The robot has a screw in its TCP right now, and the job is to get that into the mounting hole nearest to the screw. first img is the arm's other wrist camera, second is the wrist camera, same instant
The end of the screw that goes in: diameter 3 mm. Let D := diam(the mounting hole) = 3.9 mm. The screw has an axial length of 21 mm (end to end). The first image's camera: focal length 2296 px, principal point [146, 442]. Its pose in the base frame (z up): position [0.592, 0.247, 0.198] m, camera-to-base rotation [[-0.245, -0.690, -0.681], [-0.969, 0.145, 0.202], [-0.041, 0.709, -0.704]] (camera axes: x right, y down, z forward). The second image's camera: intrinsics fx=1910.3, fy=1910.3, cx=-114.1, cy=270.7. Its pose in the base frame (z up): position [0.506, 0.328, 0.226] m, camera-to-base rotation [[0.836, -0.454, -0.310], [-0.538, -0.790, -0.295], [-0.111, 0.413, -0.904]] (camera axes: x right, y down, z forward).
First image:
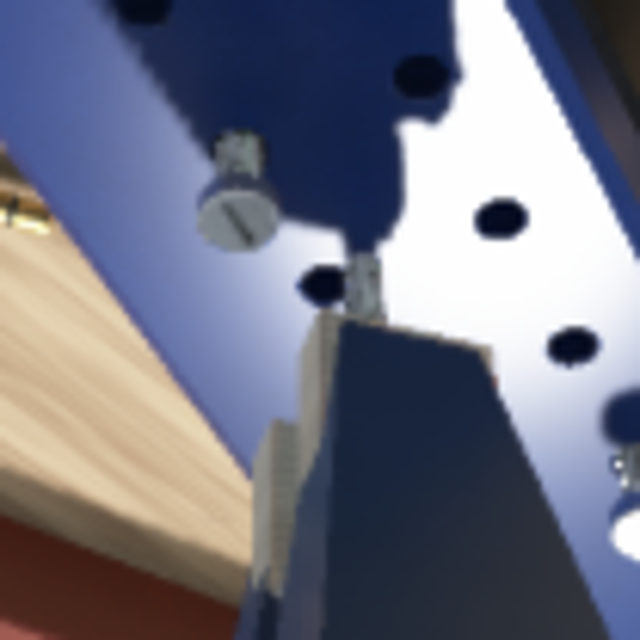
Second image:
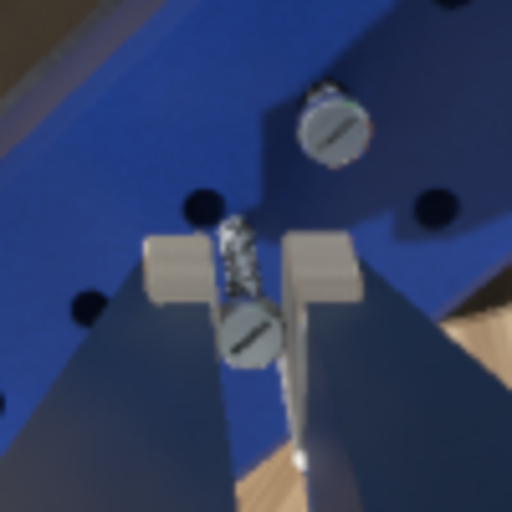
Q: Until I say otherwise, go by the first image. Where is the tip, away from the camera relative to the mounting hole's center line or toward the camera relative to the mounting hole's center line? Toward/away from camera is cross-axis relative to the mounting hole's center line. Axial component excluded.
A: Toward
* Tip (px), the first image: [364, 267]
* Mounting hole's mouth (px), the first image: [326, 285]
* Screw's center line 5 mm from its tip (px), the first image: [366, 313]
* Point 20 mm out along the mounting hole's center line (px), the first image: [330, 478]
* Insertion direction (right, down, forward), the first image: [0.04, -0.71, 0.70]
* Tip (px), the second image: [235, 231]
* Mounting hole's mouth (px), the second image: [205, 209]
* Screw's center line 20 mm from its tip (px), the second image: [249, 331]
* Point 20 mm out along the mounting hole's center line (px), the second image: [215, 307]
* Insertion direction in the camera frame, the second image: [0.11, -0.41, 0.90]
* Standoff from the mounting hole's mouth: 0 mm
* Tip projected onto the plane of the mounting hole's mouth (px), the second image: [235, 231]
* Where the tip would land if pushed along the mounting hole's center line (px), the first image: [364, 266]
